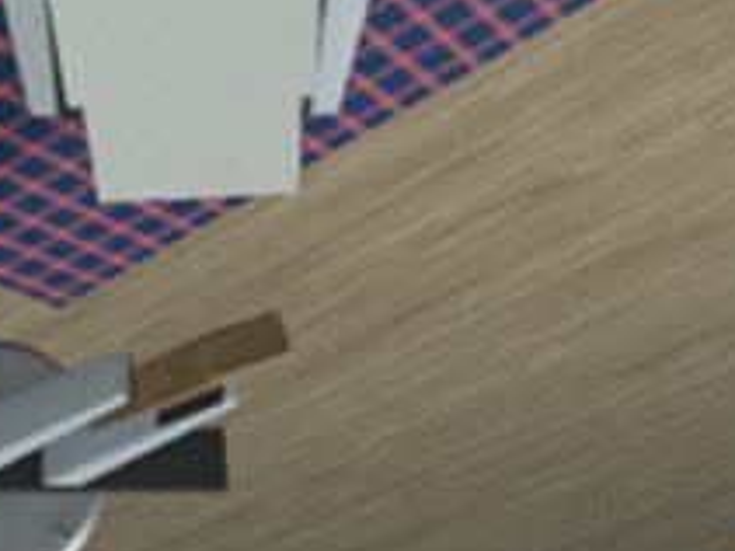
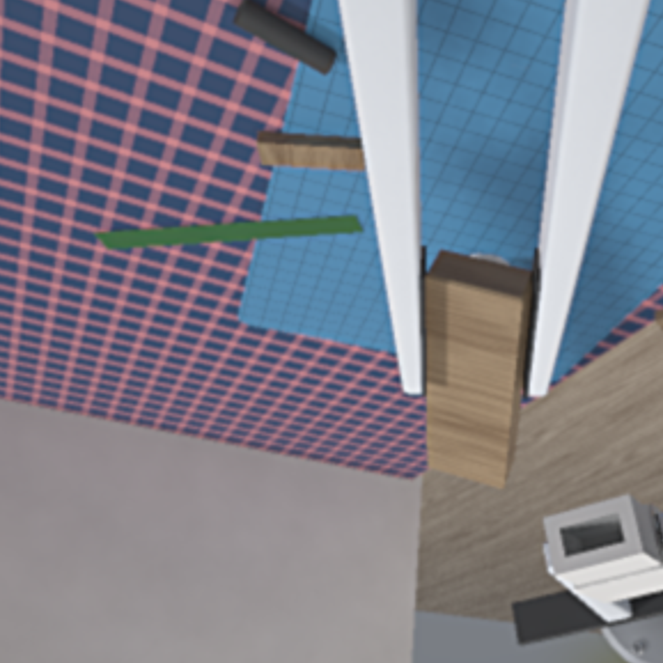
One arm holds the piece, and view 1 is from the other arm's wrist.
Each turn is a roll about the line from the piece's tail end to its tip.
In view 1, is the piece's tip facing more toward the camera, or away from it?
toward

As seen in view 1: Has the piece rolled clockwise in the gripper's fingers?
no

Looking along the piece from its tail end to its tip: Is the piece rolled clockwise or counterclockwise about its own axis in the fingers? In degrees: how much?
clockwise, 18 degrees

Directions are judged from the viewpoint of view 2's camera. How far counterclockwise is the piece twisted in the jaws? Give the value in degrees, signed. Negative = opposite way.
-18

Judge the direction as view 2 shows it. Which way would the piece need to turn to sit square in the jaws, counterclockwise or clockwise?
counterclockwise
